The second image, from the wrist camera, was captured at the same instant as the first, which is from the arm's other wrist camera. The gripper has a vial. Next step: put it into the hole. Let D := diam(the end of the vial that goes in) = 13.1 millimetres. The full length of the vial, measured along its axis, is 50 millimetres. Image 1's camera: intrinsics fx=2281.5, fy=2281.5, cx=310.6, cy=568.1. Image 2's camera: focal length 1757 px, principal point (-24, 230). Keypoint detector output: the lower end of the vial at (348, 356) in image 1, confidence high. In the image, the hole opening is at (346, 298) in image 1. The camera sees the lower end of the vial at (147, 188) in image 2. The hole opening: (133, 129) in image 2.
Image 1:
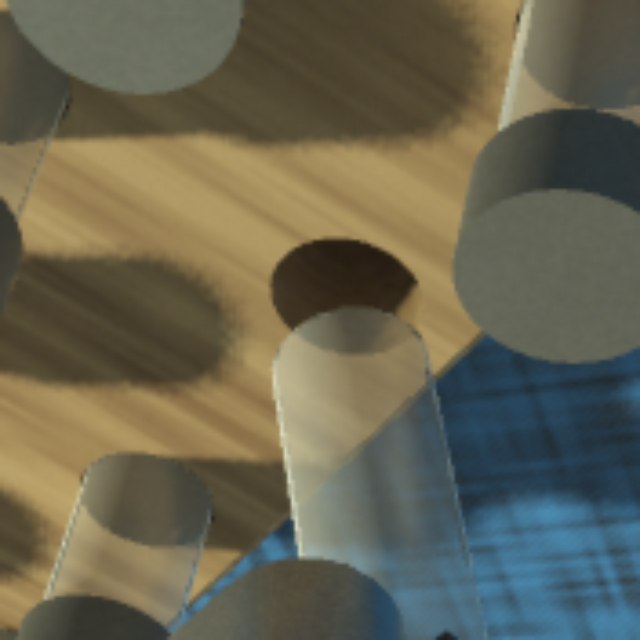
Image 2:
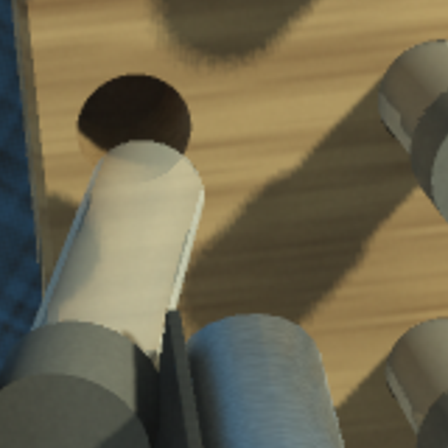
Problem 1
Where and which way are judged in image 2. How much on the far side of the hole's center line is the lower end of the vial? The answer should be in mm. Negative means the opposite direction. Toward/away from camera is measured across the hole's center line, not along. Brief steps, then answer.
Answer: Image 2: tip at (147, 188), hole at (133, 129)
Image 1: tip at (348, 356), hole at (346, 298)
Let g be the gap along the axis, d the offset away from image 2's camera, and s the offset to the right in image 2
s ≈ -0.7 mm
In image 2 it looks 6.9 mm out along the axis: 0.33 g + 0.95 d = 6.9
In image 1 it looks 4.7 mm out along the axis: 0.69 g - 0.72 d - 0.13 s = 4.7
Solving: g = 10.5 mm, d = 3.6 mm
=> 3.6

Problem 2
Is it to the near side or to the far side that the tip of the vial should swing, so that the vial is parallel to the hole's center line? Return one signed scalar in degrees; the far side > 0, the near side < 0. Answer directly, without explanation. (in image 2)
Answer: 3

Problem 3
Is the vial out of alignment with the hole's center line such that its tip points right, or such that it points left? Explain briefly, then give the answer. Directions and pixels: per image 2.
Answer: Tip at (147, 188)
30 mm back along its center line: (101, 329)
If it were straight, that would be at (183, 292)
The difference has a component of 89.4 px left
At about 10.17 px/mm, that's 89.4 / 10.17 = 8.8 mm
Its back end leans asin(8.8 / 30) = 17° that way, so its tip points right
=> Right
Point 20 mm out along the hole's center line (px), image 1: (305, 462)
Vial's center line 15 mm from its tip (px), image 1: (373, 494)
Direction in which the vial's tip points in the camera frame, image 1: [-0.12, -0.78, 0.61]
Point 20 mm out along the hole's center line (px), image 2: (153, 186)
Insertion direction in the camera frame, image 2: [-0.02, -0.36, 0.93]
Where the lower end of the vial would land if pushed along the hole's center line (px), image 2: (137, 158)
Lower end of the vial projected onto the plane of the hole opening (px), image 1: (368, 273)

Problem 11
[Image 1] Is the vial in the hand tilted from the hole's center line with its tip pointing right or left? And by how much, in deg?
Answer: Left, 17°
